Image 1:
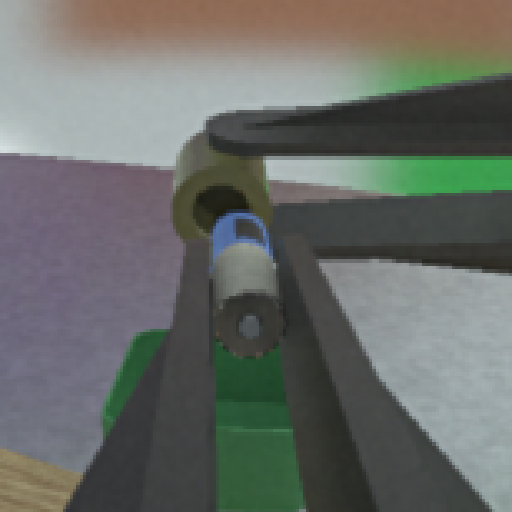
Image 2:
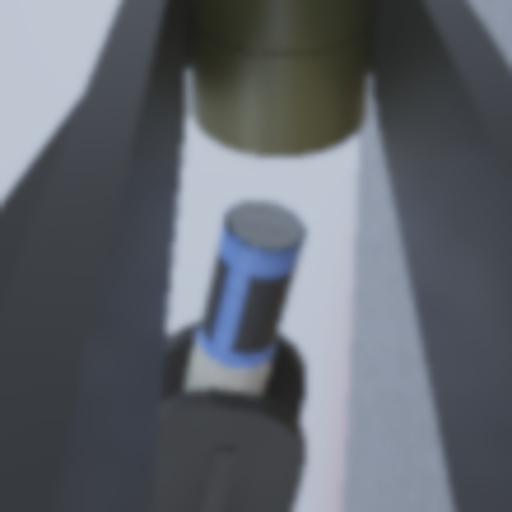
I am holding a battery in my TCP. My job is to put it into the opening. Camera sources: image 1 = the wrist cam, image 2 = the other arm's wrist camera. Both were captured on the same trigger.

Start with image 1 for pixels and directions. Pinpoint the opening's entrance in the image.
[221, 212]
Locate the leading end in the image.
[239, 238]
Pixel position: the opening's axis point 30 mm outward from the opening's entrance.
[222, 283]
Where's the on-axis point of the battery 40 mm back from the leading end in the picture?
[248, 314]
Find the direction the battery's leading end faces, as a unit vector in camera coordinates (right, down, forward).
[-0.02, -0.31, 0.95]
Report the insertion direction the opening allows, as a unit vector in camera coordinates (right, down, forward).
[-0.01, -0.48, 0.88]
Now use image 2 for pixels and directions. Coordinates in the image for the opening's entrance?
[279, 107]
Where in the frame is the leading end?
[265, 223]
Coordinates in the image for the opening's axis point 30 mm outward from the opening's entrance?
[275, 293]
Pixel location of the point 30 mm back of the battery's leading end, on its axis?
[224, 385]
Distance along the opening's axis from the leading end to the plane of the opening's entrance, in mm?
15.2 mm
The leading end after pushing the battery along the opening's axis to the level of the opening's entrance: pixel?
[266, 122]
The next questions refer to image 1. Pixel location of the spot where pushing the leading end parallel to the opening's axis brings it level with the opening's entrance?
[237, 205]
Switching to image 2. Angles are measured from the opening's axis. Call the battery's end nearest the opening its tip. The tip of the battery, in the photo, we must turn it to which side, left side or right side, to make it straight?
left
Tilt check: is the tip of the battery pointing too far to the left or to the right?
right
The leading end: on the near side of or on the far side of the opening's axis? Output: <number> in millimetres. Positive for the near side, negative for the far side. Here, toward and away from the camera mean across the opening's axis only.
+3.3
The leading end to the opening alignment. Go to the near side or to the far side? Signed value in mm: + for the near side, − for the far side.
-3.3
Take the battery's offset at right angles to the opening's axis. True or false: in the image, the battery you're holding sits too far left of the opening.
True
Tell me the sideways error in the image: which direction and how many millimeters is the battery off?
Left, 1.4 mm
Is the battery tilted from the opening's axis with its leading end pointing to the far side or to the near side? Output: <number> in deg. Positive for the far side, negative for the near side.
0
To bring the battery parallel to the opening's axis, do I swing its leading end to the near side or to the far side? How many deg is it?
0°
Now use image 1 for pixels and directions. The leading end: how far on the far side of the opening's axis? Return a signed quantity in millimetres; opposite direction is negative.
-1.3
